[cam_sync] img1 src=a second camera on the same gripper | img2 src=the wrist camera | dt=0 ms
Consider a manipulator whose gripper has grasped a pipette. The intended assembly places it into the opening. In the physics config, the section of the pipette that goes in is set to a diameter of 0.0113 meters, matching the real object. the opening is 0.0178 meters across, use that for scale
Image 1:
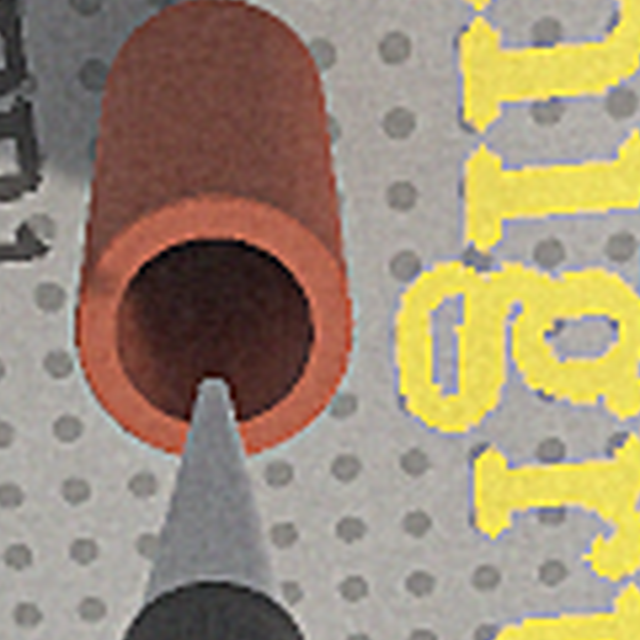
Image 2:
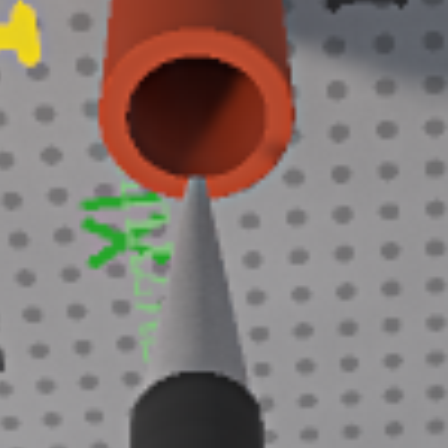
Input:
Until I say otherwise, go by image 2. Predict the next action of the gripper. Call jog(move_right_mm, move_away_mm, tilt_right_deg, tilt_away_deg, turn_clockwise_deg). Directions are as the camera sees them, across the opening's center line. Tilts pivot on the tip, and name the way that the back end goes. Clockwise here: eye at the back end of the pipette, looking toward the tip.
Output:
jog(0.0, -1.1, 0, 0, 0)
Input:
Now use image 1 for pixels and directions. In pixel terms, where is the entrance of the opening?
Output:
(213, 333)
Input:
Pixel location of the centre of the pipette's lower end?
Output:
(213, 390)
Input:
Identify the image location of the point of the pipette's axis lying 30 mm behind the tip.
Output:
(213, 556)
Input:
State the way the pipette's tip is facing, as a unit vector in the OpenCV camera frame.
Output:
[0.00, -0.56, 0.83]
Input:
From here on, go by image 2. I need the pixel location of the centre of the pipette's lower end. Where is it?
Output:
(196, 184)
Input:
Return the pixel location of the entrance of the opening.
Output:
(196, 118)
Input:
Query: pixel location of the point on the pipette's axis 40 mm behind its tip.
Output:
(196, 386)
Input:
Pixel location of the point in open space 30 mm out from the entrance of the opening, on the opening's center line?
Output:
(196, 243)
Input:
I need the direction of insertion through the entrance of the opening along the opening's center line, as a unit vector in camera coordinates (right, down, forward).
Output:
[0.00, -0.69, 0.72]
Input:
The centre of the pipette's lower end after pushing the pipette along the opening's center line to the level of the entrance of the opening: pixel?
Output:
(196, 125)
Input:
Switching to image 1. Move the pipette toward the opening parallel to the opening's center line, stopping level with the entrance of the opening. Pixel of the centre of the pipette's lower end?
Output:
(213, 322)
